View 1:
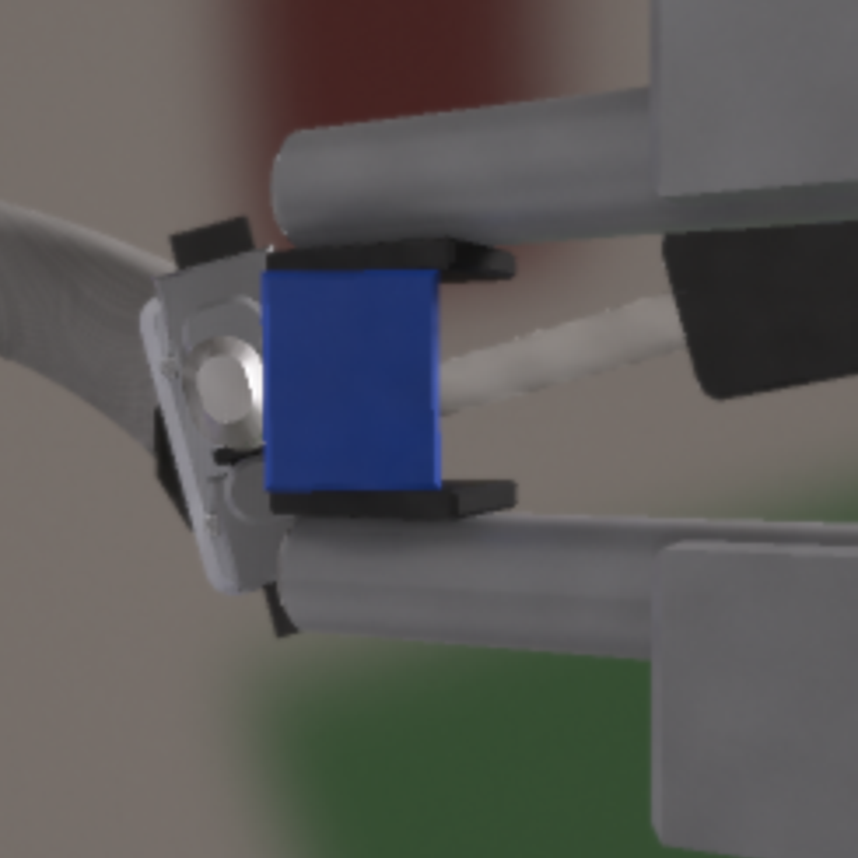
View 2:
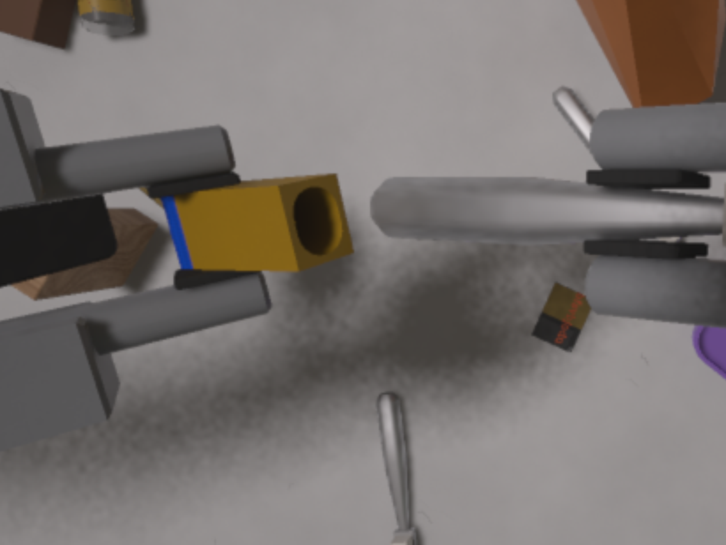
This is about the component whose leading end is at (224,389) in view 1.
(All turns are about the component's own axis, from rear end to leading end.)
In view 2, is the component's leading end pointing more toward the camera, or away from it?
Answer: Away
